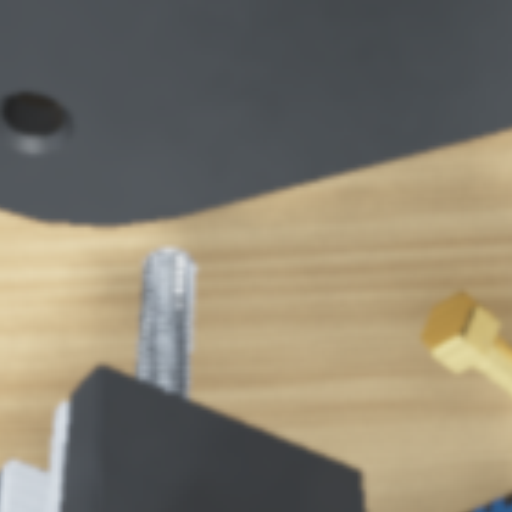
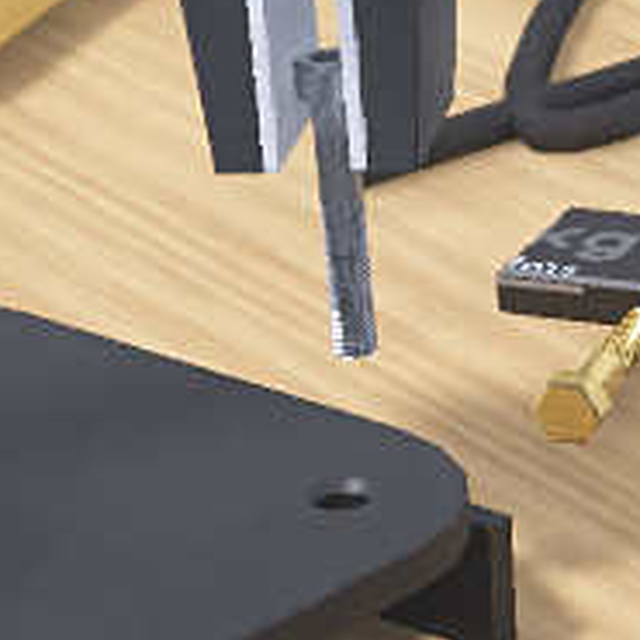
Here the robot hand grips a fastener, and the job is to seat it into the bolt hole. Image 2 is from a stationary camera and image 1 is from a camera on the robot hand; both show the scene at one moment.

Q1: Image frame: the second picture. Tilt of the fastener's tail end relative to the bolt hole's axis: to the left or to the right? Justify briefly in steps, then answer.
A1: Tip at [356, 351]
20 mm back along its center line: [336, 137]
If it were straight, that would be at [343, 140]
The difference has a component of 7.4 px to the left
At about 11.66 px/mm, that's 7.4 / 11.66 = 0.6 mm
Its tail end leans asin(0.6 / 20) = 2° that way, so its tip points to the right
Final answer: left

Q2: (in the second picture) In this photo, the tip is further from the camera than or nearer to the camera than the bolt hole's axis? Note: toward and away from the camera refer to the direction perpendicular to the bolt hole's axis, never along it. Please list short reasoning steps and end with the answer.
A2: The second picture: tip at [356, 351], bolt hole at [342, 494]
The first picture: tip at [169, 265], bolt hole at [31, 123]
Let g be the gap along the axis, d the offset away from the second picture's camera, and s the offset to the right in the second picture
s ≈ 1.9 mm
In the second picture it looks 12.5 mm out along the axis: 0.91 g + 0.41 d = 12.5
In the first picture it looks 12.0 mm across the axis (right is positive): 0.99 d - 0.15 s = 12.0
Solving: g = 8.1 mm, d = 12.4 mm
Final answer: further

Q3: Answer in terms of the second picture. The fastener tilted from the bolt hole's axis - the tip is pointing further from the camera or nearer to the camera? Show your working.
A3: If it were straight, the fastener would be seen about 67° from end-on
It's seen about 69° from end-on
Its tail end leans 69 - 67 = 2° further from the camera, so its tip points nearer to the camera
Final answer: nearer

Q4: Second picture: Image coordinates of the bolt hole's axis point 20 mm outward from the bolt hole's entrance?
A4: [329, 280]

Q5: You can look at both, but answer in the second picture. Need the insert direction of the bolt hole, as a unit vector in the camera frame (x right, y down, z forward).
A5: [-0.01, 0.94, 0.35]

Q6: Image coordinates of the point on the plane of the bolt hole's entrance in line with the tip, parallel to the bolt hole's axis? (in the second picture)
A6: [360, 434]

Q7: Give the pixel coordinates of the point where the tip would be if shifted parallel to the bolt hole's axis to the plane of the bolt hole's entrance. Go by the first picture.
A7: [178, 188]
